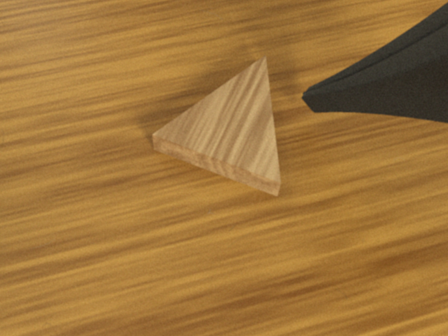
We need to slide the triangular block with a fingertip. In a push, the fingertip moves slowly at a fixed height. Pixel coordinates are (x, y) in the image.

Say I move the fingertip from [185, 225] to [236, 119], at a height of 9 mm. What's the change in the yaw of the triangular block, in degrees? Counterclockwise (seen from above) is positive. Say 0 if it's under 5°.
0
